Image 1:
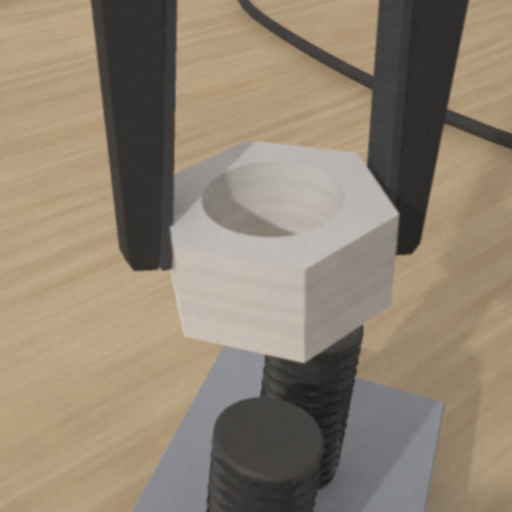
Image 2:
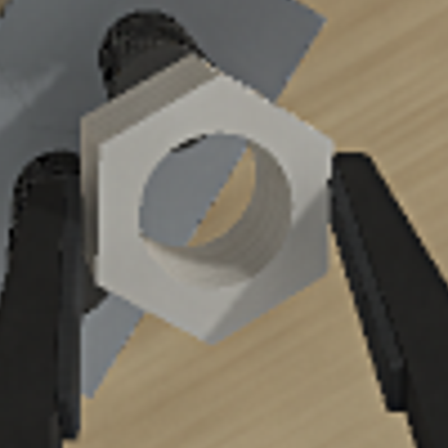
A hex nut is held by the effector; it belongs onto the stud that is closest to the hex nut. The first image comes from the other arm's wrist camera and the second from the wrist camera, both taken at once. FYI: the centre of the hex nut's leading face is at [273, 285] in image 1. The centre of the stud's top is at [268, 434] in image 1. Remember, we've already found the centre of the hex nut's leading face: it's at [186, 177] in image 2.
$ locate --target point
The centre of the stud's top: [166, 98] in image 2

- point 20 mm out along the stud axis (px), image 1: [282, 321]
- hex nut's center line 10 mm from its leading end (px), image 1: [272, 221]
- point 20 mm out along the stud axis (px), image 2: [184, 134]
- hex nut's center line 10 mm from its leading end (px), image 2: [208, 201]
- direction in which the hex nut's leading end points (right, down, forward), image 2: [-0.19, -0.07, 0.98]
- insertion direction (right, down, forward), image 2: [-0.08, -0.09, 0.99]
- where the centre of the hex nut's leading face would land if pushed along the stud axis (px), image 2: [167, 131]
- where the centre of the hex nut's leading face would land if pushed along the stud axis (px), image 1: [259, 410]
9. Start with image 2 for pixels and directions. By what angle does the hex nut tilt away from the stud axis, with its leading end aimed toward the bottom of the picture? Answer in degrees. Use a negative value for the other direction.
0.8
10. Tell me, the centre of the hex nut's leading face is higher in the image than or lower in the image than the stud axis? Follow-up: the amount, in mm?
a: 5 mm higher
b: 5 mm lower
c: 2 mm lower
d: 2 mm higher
b
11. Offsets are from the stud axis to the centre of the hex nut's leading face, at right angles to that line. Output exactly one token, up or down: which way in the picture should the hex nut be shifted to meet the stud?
up
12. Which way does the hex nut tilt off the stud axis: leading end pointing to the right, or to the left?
left
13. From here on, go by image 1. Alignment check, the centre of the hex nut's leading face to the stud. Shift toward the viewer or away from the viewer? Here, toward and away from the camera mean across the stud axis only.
toward
